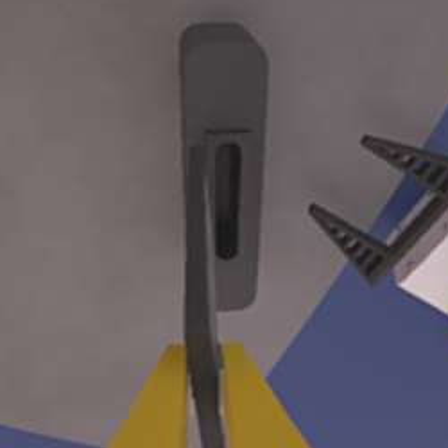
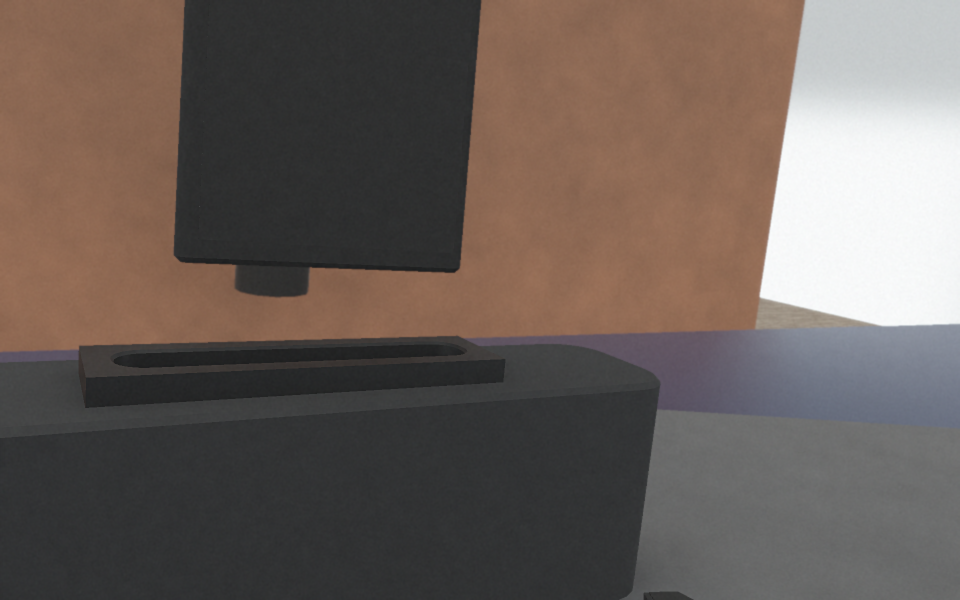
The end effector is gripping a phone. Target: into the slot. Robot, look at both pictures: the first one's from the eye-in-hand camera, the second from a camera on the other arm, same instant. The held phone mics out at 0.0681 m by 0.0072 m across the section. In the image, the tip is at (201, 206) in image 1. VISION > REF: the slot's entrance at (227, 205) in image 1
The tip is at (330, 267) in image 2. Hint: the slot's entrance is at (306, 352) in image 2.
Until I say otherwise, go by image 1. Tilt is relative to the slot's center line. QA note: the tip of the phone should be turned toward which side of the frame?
Left
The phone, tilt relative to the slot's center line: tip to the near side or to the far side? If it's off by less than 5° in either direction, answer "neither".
neither
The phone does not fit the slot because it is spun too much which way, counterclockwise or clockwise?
counterclockwise
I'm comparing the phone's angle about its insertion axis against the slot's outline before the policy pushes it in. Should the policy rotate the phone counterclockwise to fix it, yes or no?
No.
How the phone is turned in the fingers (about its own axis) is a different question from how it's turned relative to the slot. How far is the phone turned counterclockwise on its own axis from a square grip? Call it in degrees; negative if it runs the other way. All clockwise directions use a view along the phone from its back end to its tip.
4
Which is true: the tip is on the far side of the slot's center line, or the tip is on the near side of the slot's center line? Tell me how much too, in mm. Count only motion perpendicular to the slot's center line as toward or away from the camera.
near side, 11.5 mm
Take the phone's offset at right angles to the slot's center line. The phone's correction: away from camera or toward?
Away from the camera.
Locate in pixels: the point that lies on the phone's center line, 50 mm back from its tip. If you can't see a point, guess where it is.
(203, 263)
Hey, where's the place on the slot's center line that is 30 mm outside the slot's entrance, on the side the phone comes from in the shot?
(234, 235)
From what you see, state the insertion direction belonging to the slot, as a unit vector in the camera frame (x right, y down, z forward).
[-0.10, -0.60, 0.79]
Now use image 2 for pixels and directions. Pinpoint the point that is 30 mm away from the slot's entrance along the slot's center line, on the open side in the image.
(314, 209)
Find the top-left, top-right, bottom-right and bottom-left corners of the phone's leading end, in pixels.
(179, 260), (445, 271), (455, 273), (185, 262)
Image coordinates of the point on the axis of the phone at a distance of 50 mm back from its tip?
(344, 43)
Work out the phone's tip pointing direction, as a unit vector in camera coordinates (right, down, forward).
[-0.08, 0.99, 0.10]
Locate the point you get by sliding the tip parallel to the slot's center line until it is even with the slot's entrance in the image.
(326, 335)
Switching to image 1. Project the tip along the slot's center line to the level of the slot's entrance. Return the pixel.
(199, 191)
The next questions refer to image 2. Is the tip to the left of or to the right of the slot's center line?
right
